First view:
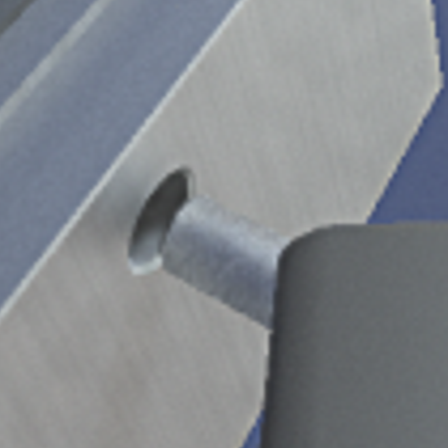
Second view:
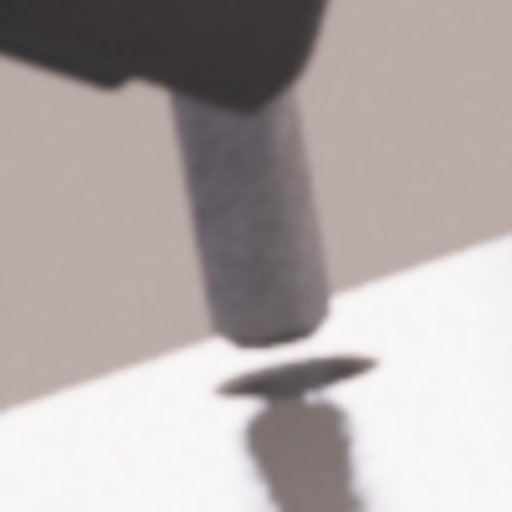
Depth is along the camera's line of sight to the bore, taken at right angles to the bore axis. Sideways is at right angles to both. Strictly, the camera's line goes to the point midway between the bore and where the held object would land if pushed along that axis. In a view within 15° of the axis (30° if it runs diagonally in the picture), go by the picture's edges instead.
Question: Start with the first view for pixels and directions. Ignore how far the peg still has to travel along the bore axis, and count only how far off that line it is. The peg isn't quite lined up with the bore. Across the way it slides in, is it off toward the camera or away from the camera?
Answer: toward
